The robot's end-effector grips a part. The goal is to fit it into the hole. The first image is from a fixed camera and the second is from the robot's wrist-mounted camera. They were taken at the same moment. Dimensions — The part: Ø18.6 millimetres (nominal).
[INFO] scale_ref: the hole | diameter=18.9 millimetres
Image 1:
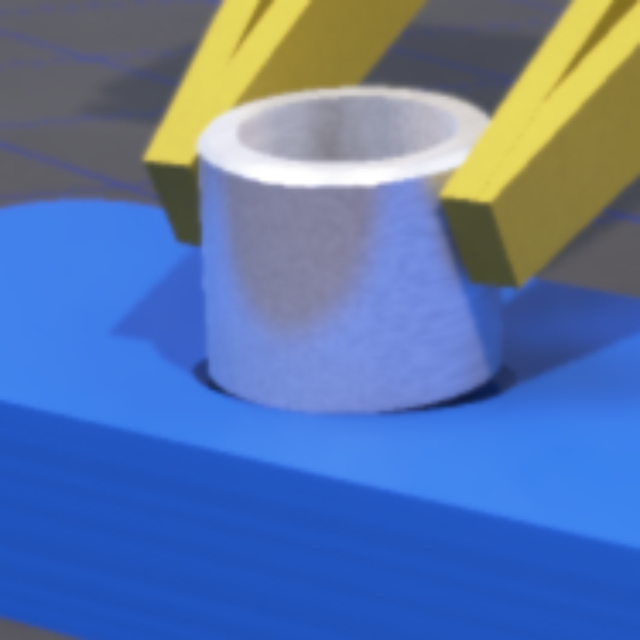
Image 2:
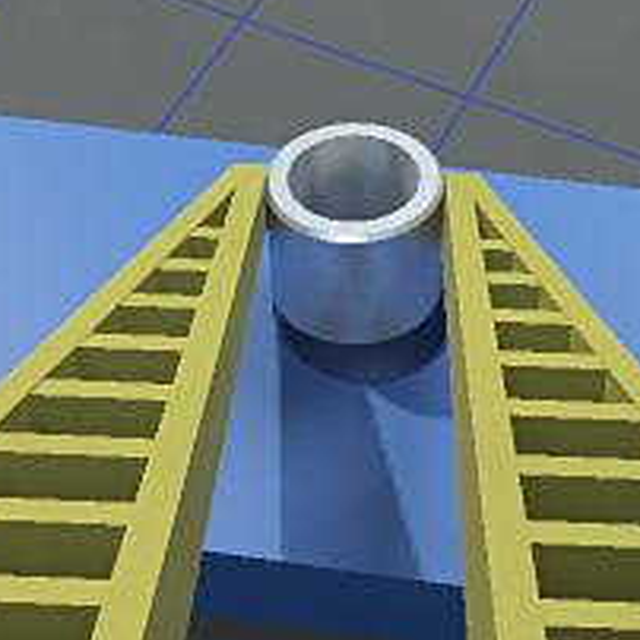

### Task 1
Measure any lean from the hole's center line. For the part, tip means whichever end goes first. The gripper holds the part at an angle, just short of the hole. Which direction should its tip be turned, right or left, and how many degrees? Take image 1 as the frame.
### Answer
Left, 3.2 degrees

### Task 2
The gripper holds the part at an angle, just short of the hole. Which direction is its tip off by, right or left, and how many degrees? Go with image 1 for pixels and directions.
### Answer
Right, 3.2 degrees

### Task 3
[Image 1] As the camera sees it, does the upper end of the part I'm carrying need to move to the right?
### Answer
Yes

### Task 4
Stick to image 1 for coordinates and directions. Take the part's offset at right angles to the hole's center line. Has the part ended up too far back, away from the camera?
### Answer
No

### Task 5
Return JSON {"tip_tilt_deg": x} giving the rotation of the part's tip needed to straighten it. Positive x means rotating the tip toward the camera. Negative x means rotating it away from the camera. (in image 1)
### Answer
{"tip_tilt_deg": 7.4}

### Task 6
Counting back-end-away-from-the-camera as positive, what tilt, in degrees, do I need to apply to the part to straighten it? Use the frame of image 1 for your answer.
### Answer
7.4 degrees

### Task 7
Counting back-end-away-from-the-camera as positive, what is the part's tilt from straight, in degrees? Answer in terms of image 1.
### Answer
-7.4 degrees
